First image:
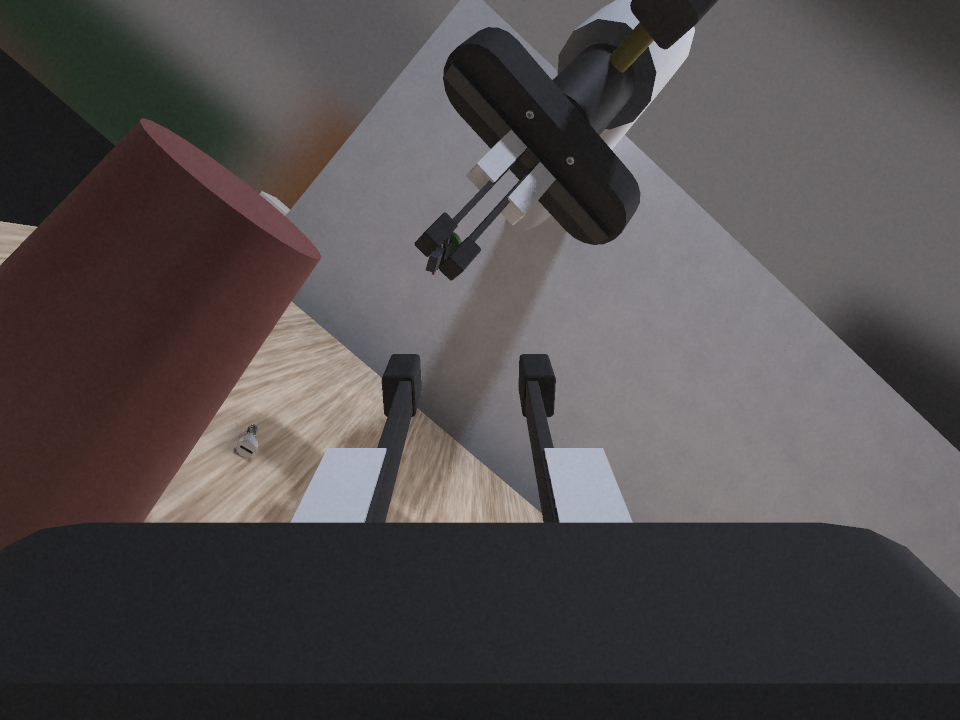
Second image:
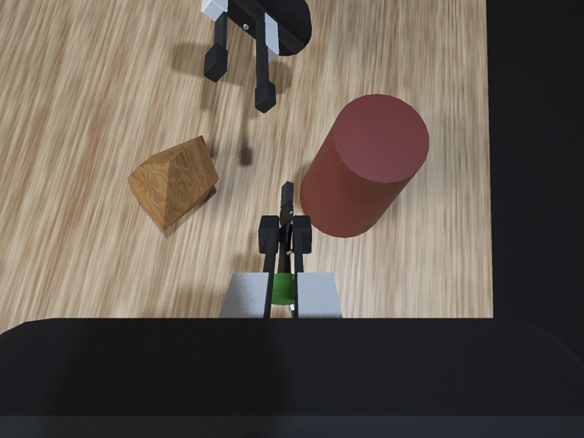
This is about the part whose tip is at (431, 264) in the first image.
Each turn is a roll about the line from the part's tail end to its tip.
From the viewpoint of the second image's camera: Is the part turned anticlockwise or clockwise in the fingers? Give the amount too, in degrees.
clockwise, 28°
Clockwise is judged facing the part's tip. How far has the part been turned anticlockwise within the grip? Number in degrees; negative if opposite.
28
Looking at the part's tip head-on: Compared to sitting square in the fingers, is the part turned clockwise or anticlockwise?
anticlockwise
